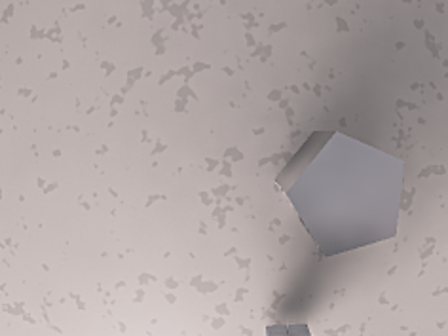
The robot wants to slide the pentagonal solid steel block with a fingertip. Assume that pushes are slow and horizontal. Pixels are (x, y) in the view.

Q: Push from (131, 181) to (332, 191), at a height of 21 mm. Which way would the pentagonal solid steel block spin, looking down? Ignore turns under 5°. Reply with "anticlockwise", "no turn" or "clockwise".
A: no turn
